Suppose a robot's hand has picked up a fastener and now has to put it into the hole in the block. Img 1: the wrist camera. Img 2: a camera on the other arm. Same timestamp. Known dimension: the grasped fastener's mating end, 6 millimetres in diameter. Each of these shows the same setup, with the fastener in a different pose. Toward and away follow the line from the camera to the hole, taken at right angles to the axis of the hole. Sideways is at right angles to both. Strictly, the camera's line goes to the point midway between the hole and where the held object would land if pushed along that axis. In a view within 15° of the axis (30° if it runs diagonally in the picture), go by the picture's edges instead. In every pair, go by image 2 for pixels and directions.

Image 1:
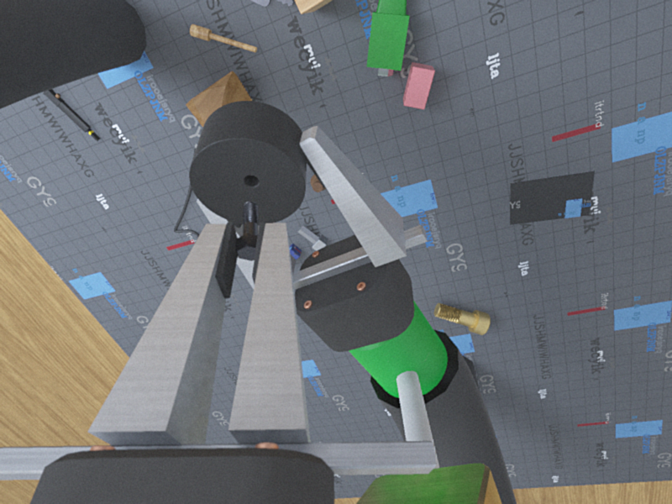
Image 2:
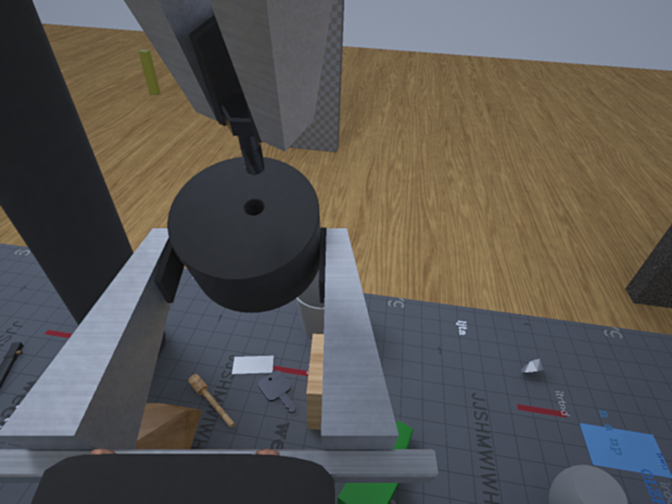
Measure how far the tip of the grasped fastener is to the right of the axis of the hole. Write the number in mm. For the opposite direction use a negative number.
4
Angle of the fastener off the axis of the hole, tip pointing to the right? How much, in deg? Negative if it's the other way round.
-2
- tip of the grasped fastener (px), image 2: [255, 167]
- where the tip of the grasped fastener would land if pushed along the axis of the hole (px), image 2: [264, 204]
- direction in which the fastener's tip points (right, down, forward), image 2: [-0.05, 0.43, 0.90]

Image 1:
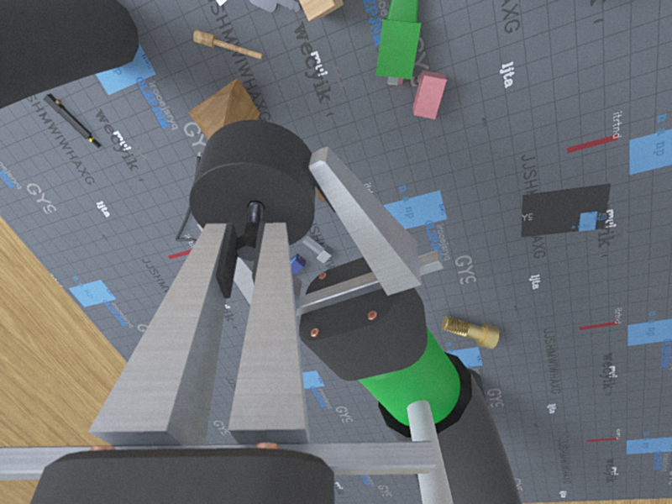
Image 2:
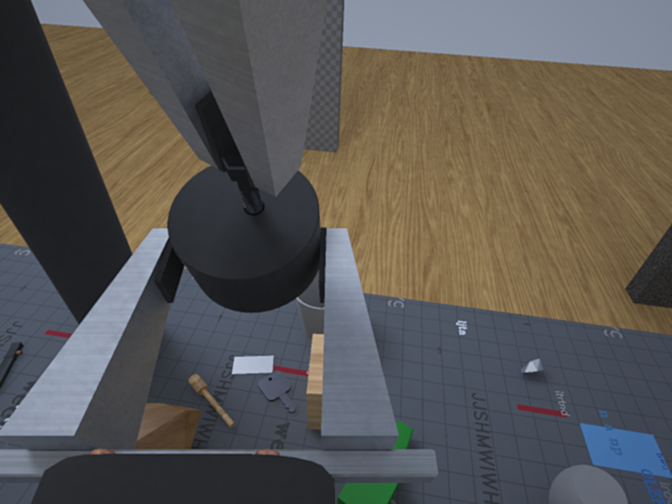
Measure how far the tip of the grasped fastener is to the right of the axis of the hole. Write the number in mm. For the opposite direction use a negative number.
0
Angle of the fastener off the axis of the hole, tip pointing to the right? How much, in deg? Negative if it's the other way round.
0
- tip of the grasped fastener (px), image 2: [254, 206]
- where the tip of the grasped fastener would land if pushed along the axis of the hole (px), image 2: [254, 207]
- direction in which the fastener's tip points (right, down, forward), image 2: [0.00, 0.50, 0.87]

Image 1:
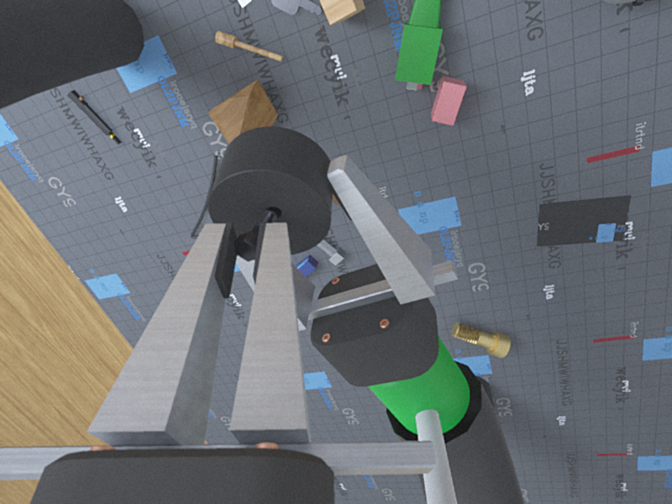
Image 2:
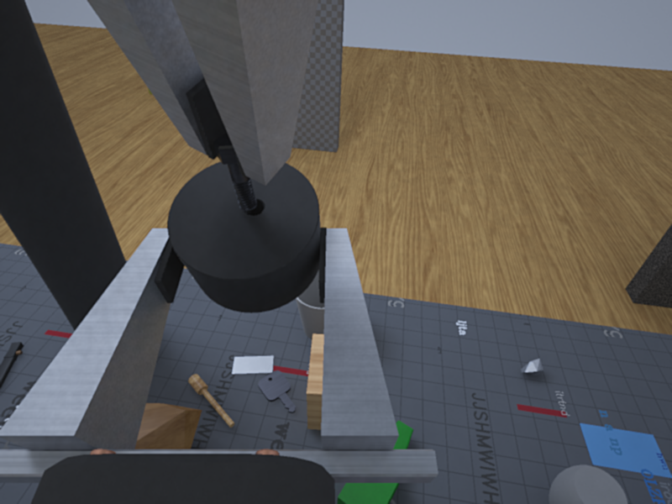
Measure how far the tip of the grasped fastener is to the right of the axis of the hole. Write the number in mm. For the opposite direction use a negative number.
-2
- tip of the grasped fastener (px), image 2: [248, 206]
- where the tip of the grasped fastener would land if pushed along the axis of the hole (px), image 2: [249, 207]
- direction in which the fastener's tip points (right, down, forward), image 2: [0.07, 0.73, 0.68]

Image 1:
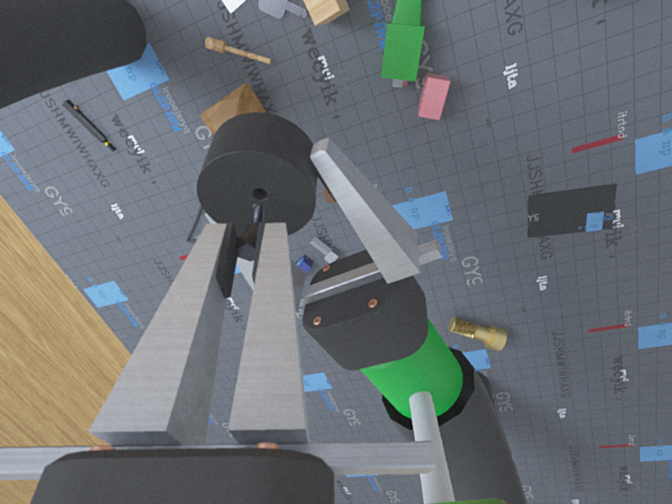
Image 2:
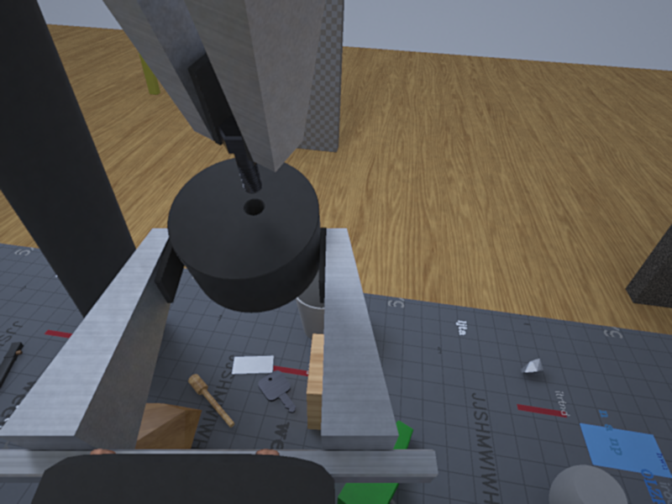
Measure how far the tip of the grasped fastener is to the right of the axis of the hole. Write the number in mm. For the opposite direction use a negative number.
2
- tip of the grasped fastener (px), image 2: [253, 187]
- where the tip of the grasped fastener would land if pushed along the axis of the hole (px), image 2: [258, 205]
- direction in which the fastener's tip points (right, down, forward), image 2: [0.01, 0.53, 0.85]

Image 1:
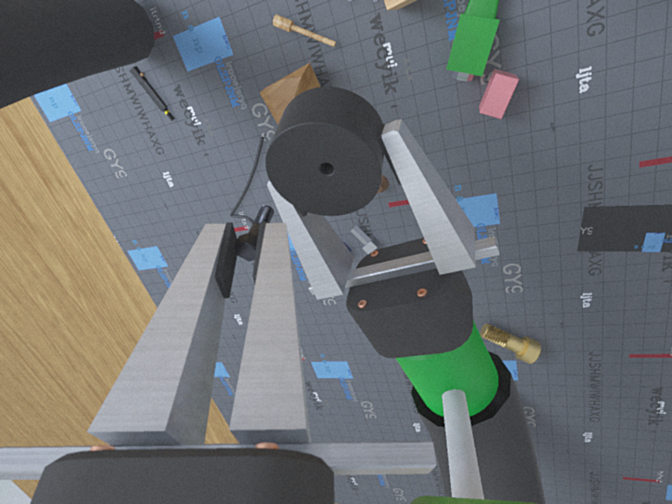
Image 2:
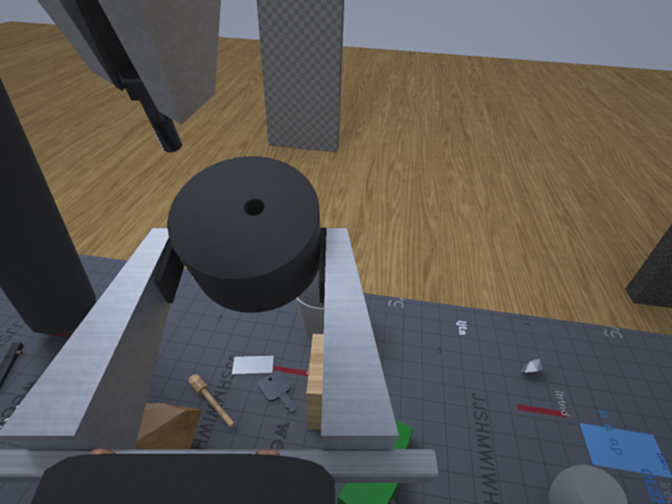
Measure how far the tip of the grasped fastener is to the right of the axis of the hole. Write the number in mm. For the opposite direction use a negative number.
-17
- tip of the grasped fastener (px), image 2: [172, 146]
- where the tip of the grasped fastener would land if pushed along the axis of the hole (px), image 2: [195, 193]
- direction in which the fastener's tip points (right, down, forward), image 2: [0.02, 0.56, 0.83]

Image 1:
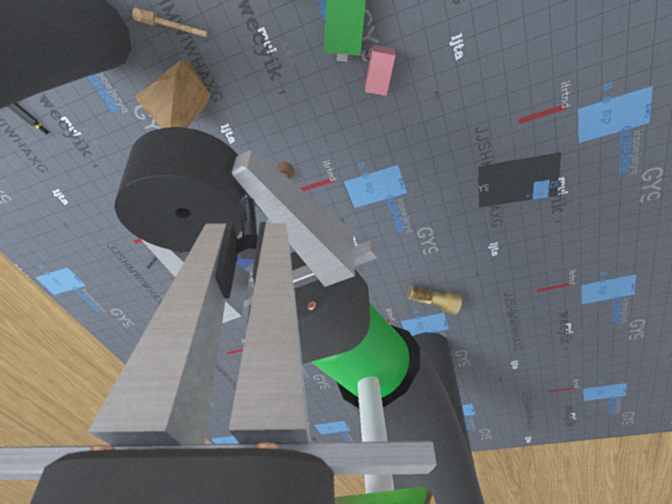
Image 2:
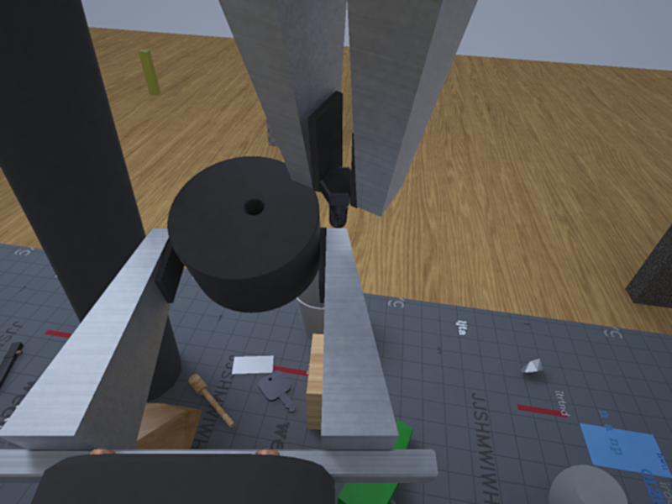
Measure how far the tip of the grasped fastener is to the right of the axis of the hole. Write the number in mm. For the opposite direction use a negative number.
27
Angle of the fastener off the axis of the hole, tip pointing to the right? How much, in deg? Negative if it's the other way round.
1
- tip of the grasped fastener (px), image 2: [337, 220]
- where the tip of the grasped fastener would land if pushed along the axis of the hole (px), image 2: [337, 224]
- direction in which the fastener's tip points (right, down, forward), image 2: [-0.01, 0.38, 0.93]
